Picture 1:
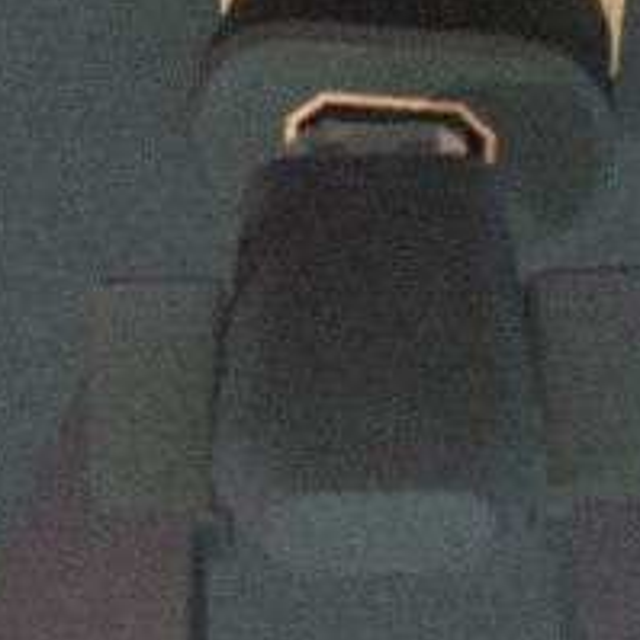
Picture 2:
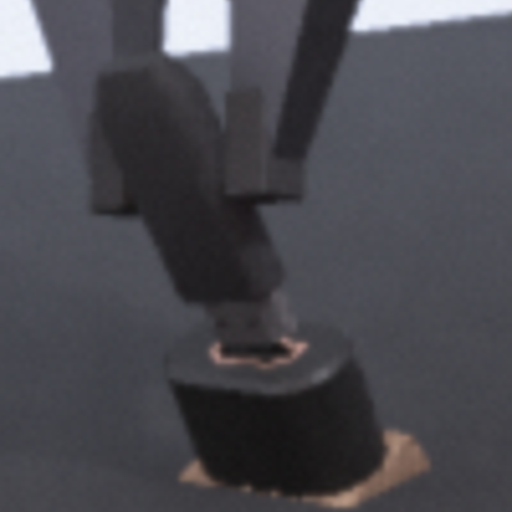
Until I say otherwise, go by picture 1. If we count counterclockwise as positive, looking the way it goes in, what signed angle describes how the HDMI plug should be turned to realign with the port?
-3.5°
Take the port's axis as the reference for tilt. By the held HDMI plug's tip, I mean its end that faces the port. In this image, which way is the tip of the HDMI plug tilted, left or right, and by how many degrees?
Left, 6.3 degrees
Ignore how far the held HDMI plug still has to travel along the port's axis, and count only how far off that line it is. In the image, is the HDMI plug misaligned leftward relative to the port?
Yes
